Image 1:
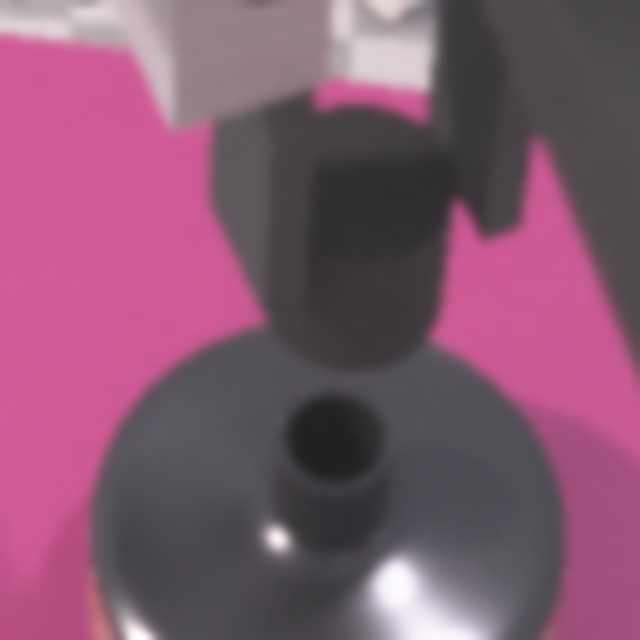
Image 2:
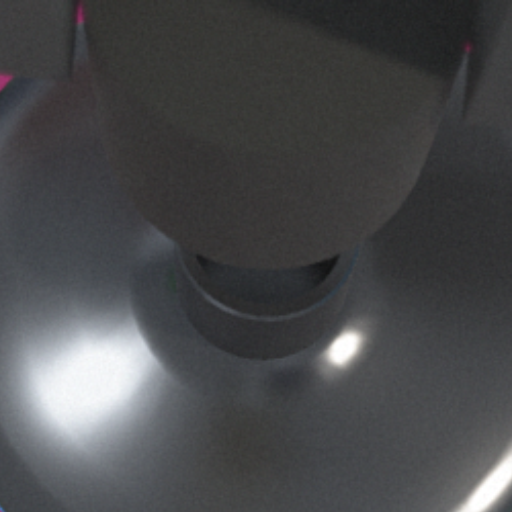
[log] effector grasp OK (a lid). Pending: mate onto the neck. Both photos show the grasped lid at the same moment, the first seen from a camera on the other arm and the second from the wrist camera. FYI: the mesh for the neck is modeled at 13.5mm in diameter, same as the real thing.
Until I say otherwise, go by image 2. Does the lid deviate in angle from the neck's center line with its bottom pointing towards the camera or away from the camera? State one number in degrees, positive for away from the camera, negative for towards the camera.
0
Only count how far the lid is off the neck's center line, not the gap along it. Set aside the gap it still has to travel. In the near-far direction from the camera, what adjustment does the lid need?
Move it farther from the camera.
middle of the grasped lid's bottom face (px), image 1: (351, 293)
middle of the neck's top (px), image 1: (335, 438)
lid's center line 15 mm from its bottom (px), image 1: (358, 210)
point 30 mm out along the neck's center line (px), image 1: (347, 286)
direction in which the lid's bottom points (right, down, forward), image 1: [-0.03, 0.67, 0.74]
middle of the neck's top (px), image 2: (267, 228)
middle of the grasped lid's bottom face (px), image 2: (266, 108)
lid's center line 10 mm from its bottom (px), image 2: (273, 41)
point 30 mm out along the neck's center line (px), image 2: (286, 74)
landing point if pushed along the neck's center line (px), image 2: (253, 239)
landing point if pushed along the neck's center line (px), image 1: (339, 428)
